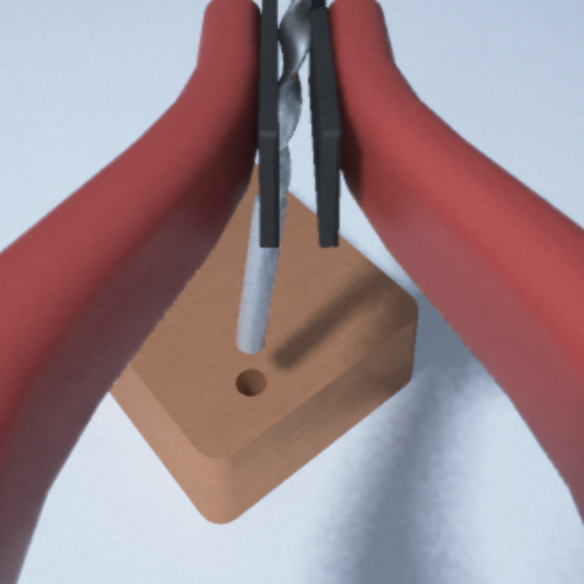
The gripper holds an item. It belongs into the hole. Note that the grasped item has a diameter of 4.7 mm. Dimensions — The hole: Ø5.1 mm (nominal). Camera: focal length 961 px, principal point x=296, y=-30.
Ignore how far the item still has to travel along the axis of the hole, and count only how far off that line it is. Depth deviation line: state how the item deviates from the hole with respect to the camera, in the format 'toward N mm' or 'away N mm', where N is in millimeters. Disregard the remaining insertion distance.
toward 2 mm

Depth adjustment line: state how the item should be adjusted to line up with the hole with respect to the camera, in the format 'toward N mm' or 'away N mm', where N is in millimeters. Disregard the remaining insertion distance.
away 2 mm

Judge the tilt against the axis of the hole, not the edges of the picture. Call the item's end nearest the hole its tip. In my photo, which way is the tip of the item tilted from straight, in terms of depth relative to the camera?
Toward the camera

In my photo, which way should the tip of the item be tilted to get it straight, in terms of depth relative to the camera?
Away from the camera

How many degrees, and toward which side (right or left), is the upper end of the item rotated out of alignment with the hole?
7.1° to the right

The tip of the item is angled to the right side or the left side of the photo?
It is angled to the left side.
